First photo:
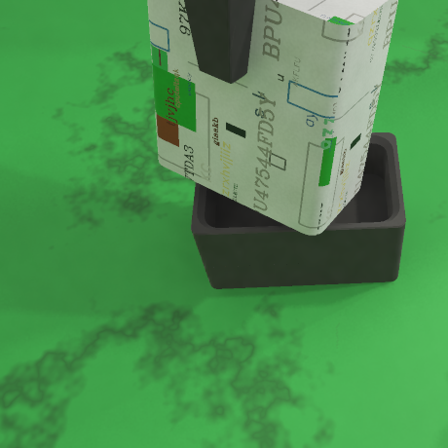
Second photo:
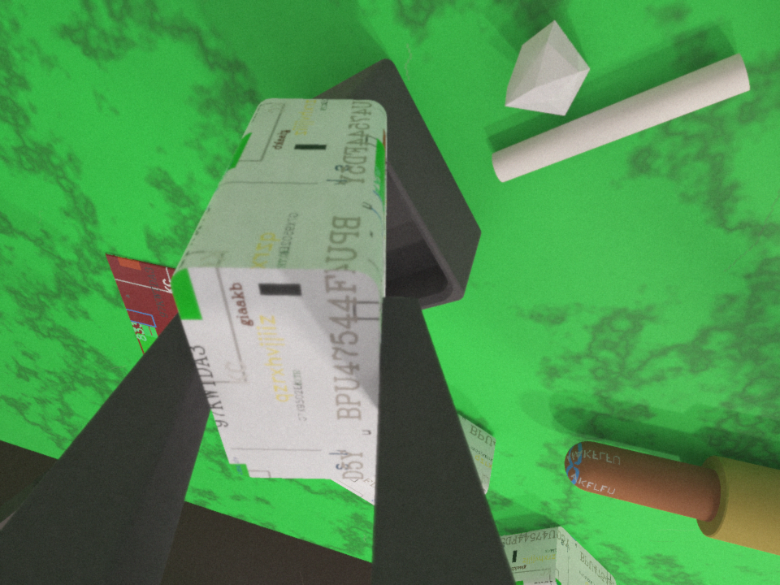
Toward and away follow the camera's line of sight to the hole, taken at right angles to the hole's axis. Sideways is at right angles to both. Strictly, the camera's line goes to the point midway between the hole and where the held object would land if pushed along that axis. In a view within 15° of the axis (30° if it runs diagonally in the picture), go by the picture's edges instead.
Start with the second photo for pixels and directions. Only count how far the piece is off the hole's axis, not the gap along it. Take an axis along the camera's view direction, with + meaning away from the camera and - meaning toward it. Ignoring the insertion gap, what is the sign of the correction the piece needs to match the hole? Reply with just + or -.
+
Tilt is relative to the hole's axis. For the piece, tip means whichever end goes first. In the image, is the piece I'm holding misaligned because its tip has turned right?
No
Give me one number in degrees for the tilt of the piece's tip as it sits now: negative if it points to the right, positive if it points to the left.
+14°
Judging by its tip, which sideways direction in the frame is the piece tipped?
Left
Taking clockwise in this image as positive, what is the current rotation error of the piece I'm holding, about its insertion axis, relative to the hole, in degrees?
+31°
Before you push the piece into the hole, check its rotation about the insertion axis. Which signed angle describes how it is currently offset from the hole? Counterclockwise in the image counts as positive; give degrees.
-31°
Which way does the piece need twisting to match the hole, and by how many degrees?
Counterclockwise, 31°
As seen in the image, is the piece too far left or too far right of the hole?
Too far left
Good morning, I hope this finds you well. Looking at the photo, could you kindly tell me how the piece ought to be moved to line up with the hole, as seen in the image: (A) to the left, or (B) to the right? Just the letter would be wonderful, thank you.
B
